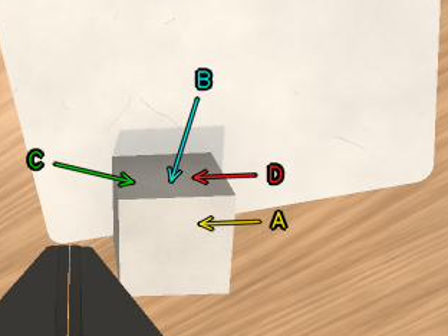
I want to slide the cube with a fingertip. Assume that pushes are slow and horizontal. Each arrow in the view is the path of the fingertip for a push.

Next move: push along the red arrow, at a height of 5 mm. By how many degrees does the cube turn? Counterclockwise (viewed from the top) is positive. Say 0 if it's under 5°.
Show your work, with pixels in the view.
The push goes from (255, 175) to (194, 177).
In the view, it goes mostly left.
The center of mass is at (167, 221). Projected to the push's height, it's at (161, 202).
The push's line passes above the center of mass.
Pushing left, above the center of mass, turns it counterclockwise.
Answer: 19
